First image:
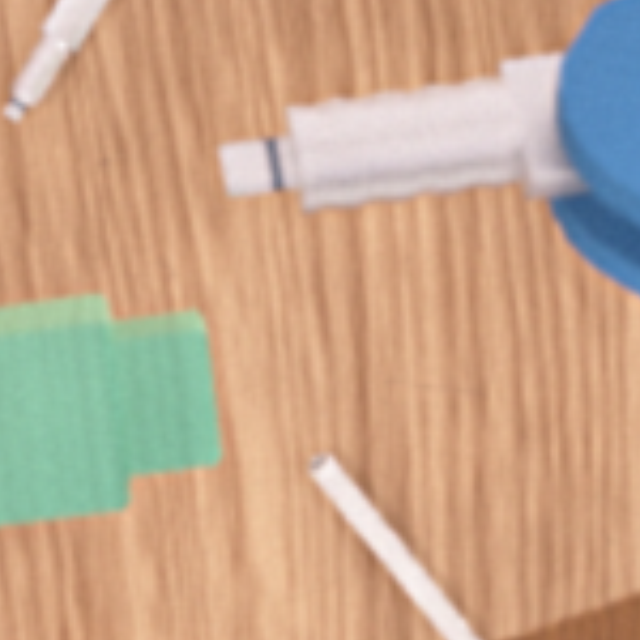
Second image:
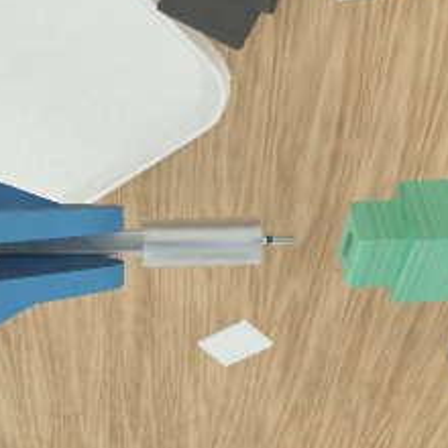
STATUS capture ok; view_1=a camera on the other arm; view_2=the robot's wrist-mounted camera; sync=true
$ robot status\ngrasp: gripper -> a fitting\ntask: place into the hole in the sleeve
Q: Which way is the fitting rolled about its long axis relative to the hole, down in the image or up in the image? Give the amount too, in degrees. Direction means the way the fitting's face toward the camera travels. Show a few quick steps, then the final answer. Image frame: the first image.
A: Across its leading end, its midline runs from (219, 146) to (228, 196)
Matched to the hole, that would run from (219, 142) to (227, 199)
So it's rolled about 37° up in the image
So: up, 37°

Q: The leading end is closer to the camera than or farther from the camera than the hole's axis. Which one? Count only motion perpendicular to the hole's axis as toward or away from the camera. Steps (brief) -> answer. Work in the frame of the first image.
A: The first image: leading end at (223, 171), hole at (212, 385)
The second image: leading end at (292, 239), hole at (347, 245)
Let g be the gap along the axis, d the offset away from the first image's camera, and s the offset downward in the first image
s ≈ -12.7 mm
In the first image it looks 2.6 mm out along the axis: 1.0 g - 0.03 d = 2.6
In the second image it looks -1.0 mm across the axis (down is positive): -0.88 d - 0.47 s = -1.0
Solving: g = 2.8 mm, d = 7.9 mm
So: farther
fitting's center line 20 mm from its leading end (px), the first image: (527, 128)
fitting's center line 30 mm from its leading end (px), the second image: (52, 244)
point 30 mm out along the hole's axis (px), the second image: (70, 252)
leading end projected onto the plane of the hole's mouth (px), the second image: (313, 238)
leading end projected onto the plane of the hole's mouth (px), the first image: (179, 177)
